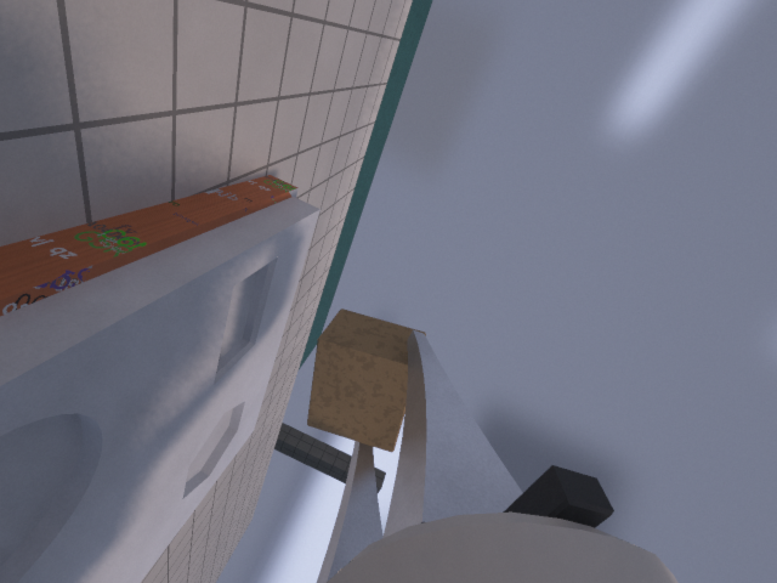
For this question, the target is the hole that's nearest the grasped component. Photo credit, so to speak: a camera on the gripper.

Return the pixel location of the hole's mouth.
[246, 320]
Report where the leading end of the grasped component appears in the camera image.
[323, 366]
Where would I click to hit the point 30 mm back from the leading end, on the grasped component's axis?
[392, 387]
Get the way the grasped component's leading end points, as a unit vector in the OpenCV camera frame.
[-0.96, -0.27, 0.10]
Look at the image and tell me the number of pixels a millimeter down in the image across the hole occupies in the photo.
2.5
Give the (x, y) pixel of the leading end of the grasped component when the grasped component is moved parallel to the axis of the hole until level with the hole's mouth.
[245, 329]
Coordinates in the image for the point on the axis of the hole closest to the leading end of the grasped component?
[325, 358]
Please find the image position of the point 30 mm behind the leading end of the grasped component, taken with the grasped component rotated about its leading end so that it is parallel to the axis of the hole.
[388, 397]
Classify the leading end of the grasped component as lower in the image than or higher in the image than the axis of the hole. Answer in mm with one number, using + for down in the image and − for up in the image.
+3.1
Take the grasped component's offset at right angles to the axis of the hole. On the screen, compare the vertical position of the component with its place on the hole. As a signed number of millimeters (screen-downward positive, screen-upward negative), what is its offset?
+3.1 mm
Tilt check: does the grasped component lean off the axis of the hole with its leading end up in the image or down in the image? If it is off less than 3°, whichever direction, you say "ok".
Down
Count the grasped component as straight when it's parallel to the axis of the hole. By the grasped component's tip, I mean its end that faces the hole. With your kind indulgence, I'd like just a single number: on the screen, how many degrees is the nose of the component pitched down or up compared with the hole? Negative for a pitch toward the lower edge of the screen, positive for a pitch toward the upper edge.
-8°
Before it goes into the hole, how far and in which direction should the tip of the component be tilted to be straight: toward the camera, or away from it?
7° toward the camera
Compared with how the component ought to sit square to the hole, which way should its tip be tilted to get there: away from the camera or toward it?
Toward it
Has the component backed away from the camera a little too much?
Yes
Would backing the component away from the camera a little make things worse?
Yes
